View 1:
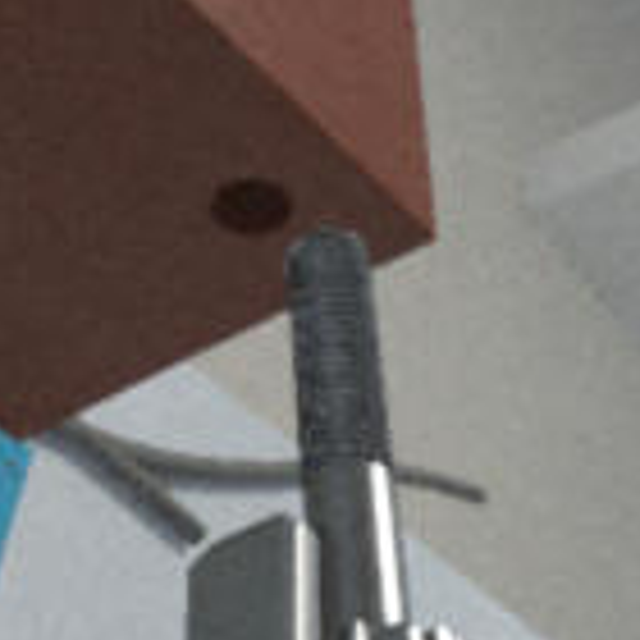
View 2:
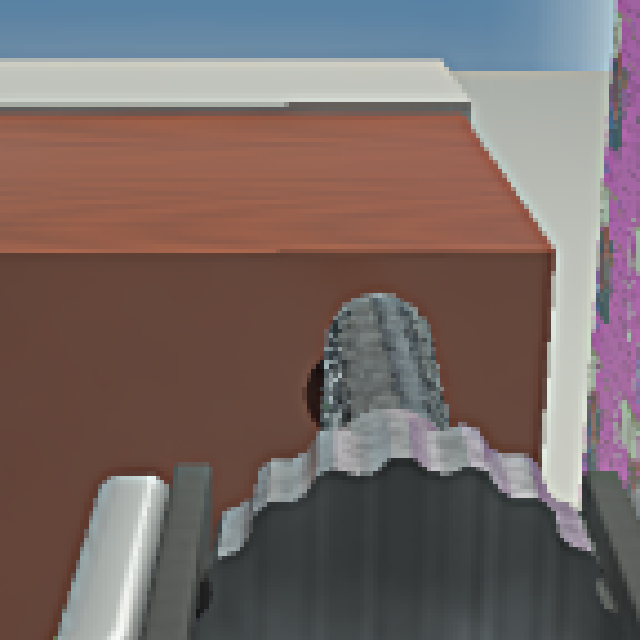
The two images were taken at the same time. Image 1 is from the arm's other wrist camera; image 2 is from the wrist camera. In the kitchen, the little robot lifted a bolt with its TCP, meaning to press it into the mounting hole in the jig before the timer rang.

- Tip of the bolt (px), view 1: [327, 258]
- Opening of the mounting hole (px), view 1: [251, 207]
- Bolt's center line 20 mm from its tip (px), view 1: [341, 411]
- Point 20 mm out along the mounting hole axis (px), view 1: [252, 365]
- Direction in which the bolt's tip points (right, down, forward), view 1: [-0.06, -0.79, 0.61]
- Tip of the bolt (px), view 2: [378, 343]
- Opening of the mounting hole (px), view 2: [356, 393]
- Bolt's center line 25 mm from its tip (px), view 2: [387, 449]
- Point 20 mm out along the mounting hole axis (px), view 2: [386, 502]
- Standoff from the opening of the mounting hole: 11.3 mm
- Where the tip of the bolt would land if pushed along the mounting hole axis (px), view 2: [361, 293]
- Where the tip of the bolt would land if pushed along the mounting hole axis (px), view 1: [323, 172]
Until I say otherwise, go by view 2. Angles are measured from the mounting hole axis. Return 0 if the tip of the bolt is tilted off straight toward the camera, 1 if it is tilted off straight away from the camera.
1
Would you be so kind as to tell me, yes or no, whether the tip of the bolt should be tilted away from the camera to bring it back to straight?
No
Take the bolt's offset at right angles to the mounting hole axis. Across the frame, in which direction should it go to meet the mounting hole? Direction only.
left
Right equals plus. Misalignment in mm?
2.7 mm
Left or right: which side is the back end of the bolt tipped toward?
Left
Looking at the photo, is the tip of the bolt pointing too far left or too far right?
It's pointing too far right.
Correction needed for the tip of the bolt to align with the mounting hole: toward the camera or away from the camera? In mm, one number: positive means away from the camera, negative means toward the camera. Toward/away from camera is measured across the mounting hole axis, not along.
+8.2
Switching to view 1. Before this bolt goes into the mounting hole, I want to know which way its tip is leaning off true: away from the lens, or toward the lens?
Away from the lens
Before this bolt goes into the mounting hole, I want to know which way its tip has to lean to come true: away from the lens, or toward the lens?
Toward the lens
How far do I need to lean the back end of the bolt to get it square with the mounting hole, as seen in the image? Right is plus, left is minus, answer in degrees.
-2°
